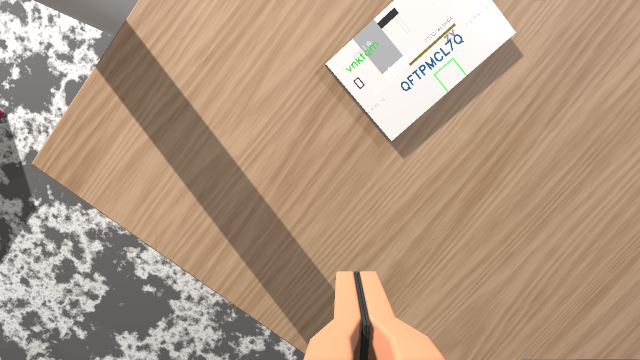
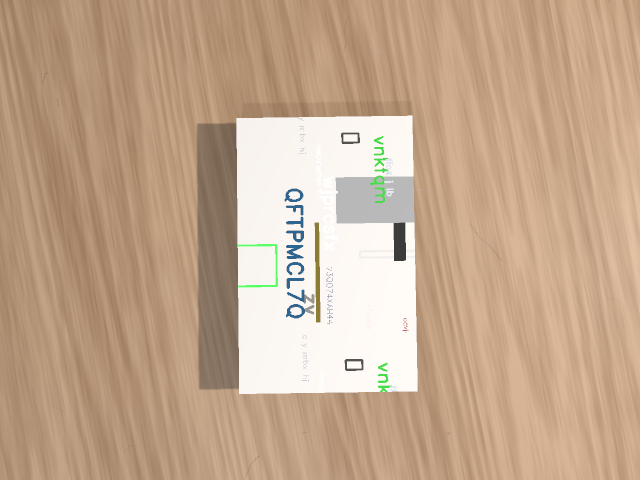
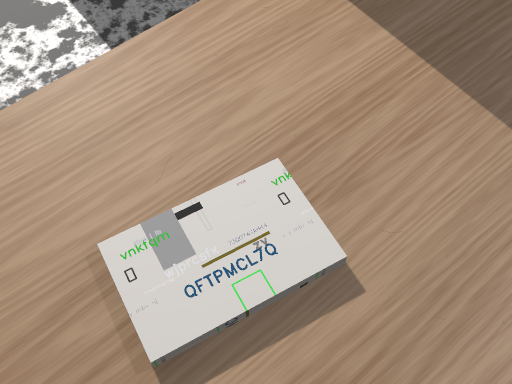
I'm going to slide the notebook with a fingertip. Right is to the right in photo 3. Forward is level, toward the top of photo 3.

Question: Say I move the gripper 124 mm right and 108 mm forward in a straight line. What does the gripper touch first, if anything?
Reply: Nothing
